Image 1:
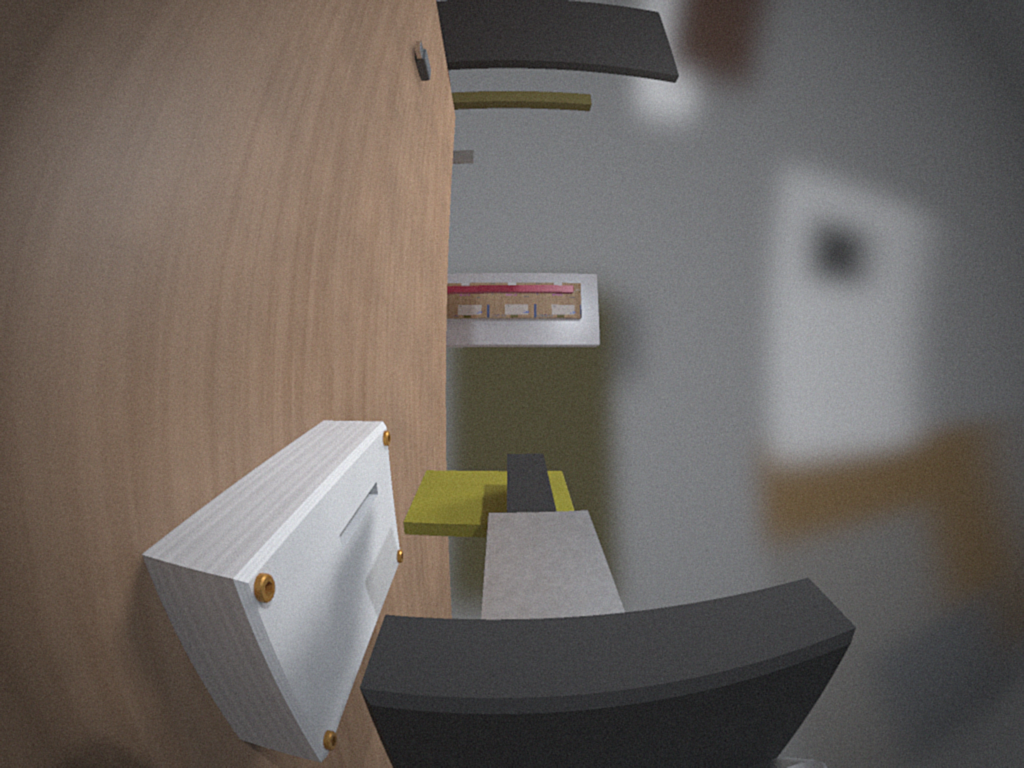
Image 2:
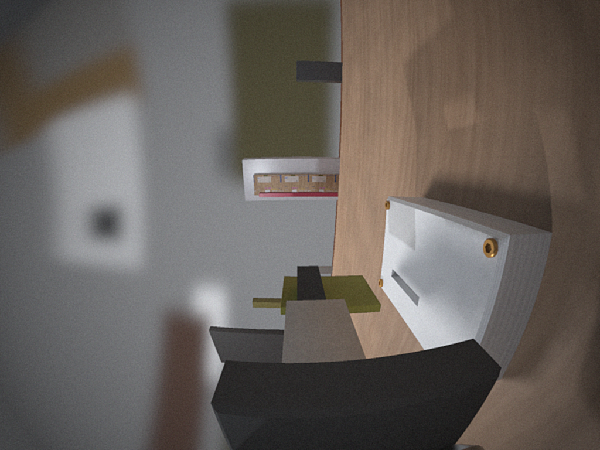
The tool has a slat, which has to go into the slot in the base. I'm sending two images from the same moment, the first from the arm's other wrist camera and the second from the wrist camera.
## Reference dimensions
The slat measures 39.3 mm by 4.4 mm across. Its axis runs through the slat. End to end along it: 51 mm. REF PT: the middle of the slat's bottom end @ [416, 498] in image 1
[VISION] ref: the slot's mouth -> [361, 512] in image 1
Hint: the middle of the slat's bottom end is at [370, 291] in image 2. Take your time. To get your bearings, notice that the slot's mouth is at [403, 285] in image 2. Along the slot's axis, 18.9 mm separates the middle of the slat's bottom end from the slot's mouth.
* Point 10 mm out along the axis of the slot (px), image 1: [389, 514]
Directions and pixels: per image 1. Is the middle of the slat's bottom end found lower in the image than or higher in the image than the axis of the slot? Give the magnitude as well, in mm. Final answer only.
Higher, 6 mm
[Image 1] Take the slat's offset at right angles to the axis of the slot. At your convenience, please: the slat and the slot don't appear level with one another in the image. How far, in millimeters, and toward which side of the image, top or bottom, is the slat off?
Toward the top, 6 mm
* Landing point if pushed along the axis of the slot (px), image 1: [363, 496]
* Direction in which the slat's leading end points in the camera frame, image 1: [-1.00, 0.00, -0.01]
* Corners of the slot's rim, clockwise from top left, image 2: [392, 268], [419, 297], [417, 306], [391, 276]
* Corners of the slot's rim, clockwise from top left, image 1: [376, 481], [378, 494], [342, 551], [339, 535]
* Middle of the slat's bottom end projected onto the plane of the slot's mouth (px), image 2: [400, 289]
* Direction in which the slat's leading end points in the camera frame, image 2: [1.00, 0.00, 0.01]
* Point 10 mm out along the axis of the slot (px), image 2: [387, 286]
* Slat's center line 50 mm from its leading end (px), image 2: [283, 293]
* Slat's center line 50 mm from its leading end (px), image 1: [566, 499]
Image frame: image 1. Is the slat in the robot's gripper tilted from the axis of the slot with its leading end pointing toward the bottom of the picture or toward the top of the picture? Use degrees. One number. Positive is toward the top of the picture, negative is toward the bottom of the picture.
0
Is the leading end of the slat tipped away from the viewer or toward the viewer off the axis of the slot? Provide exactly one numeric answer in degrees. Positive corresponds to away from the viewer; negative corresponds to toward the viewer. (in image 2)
0
